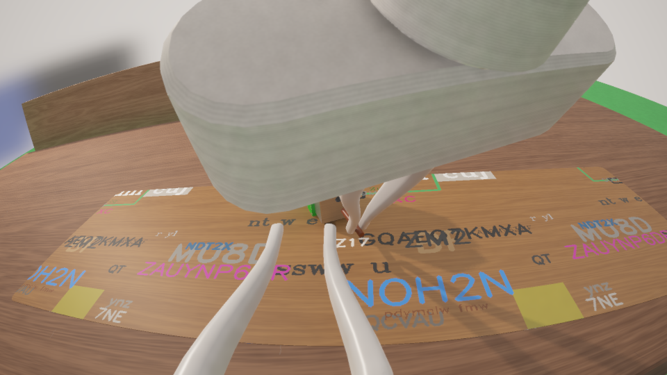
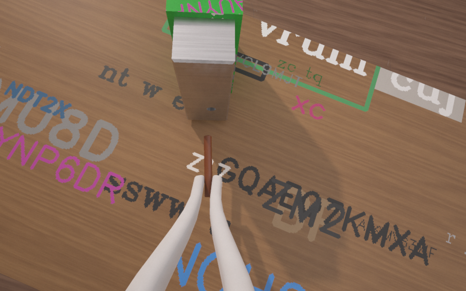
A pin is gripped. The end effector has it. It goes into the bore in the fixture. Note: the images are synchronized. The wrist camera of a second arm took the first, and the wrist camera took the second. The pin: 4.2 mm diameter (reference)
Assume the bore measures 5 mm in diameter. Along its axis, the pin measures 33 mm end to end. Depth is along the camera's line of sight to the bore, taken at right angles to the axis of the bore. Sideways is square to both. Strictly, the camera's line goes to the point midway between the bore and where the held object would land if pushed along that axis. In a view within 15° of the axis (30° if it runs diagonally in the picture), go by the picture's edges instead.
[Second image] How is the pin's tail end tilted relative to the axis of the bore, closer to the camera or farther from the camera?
farther

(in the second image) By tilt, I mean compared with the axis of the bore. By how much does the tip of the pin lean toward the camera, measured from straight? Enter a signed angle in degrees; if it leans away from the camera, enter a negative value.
4°

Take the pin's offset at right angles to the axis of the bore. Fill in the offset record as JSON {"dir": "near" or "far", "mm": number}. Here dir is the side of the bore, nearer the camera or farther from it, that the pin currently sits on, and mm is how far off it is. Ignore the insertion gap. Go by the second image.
{"dir": "far", "mm": 1}

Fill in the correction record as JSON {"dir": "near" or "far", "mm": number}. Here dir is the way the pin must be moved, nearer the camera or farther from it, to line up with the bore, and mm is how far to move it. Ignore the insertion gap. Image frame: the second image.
{"dir": "near", "mm": 1}

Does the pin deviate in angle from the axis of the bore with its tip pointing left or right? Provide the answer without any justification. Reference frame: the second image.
left

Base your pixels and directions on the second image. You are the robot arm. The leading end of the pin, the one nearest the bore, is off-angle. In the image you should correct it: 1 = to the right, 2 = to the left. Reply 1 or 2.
1

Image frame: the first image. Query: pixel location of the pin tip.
(343, 210)

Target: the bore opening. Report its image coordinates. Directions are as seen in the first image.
(338, 199)

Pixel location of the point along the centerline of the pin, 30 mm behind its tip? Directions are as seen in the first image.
(360, 232)

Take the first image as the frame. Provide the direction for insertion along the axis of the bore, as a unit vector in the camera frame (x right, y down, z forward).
[-0.31, -0.40, 0.86]

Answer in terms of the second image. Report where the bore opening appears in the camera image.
(211, 109)

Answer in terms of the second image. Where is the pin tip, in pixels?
(207, 136)

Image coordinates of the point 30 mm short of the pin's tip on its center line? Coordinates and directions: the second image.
(208, 191)

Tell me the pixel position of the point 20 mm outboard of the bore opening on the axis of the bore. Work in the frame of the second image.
(210, 143)

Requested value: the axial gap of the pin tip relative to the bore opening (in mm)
15 mm

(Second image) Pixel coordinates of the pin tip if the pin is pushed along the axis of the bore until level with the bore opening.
(208, 110)

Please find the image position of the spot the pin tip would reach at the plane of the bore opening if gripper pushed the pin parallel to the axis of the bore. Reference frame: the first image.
(336, 201)
